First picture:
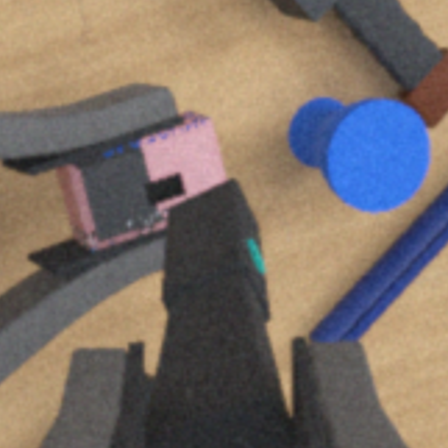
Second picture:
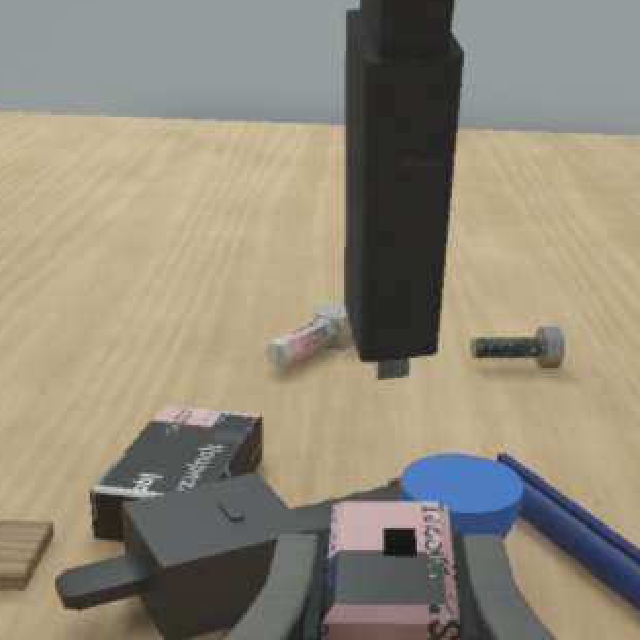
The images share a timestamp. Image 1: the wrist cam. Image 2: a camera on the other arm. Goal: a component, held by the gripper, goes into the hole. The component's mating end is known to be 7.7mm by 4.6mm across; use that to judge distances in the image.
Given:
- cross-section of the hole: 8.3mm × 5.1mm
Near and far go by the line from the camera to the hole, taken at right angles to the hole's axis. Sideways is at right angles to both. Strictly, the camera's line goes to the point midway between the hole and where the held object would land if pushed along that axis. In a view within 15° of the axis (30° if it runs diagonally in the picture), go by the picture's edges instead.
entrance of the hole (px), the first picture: [165, 189]
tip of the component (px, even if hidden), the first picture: [212, 207]
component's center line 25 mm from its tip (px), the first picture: [214, 253]
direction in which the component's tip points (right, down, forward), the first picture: [0.02, -0.24, 0.97]
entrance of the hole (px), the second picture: [400, 541]
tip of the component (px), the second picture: [387, 361]
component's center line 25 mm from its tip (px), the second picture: [394, 215]
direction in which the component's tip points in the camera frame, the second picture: [-0.02, 0.73, 0.68]
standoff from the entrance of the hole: 30.2 mm
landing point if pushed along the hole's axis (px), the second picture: [388, 541]
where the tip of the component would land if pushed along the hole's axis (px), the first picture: [163, 180]

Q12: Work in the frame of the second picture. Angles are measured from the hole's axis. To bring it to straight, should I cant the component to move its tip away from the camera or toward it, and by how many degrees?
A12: Tip toward the camera, 20°

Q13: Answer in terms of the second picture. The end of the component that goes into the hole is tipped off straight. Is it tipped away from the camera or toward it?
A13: away

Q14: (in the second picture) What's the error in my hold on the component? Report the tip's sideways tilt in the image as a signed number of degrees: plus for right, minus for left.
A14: -2°

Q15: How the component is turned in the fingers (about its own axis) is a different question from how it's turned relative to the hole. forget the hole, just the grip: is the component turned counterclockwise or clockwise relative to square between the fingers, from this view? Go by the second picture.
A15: counterclockwise

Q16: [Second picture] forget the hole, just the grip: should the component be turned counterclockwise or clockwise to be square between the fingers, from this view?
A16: clockwise
